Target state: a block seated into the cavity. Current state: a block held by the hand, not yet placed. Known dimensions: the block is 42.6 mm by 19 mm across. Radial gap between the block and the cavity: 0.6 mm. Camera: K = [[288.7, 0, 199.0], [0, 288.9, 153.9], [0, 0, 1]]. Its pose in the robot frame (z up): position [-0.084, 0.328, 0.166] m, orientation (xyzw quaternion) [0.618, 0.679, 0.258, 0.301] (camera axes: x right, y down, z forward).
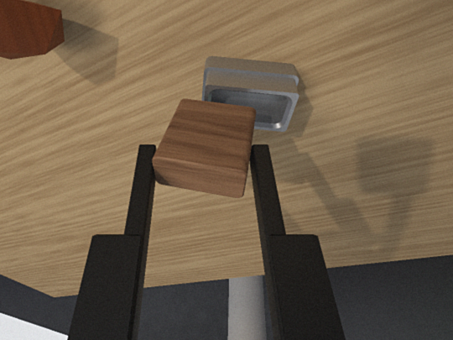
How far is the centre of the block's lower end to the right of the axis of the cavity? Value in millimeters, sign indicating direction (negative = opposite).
-17.6
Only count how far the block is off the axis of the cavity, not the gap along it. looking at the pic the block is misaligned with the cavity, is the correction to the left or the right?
to the right
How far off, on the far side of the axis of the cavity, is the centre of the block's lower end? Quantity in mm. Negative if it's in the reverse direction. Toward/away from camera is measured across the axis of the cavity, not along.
-1.6
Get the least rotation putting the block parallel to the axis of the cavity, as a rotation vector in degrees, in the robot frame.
[-8, 2, 0]
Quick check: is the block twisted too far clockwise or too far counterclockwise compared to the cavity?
counterclockwise
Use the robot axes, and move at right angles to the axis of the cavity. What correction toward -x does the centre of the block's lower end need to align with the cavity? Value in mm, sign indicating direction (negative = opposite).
0.6
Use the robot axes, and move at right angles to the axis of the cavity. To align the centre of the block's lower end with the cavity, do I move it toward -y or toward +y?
+y
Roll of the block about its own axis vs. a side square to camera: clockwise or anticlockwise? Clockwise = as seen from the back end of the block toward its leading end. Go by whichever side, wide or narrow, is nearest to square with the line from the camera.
Anticlockwise
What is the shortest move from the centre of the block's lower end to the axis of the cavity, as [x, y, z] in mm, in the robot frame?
[-0.6, 17.7, 0.0]
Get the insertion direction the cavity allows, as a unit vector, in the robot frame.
[0.00, 0.00, -1.00]
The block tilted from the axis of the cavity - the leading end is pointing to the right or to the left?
Right
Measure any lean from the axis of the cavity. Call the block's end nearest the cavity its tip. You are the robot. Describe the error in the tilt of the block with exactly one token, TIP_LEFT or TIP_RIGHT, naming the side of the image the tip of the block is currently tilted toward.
TIP_RIGHT
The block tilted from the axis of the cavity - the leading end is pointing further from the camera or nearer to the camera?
Further
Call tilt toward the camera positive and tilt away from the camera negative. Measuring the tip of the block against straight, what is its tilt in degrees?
-3°
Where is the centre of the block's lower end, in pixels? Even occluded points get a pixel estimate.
[217, 116]
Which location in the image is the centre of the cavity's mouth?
[247, 109]
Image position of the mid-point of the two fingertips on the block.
[203, 151]
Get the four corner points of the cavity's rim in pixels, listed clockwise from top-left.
[212, 91], [290, 99], [280, 126], [209, 119]
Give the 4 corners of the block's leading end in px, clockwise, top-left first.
[181, 98], [255, 108], [251, 133], [182, 123]
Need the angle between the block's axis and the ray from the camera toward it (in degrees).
37°
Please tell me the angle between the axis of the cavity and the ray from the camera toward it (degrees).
38°
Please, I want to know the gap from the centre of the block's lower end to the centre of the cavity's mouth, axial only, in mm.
8.2 mm
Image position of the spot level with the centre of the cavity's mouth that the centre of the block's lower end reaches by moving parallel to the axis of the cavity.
[217, 107]
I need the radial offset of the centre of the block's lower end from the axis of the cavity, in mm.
17.7 mm
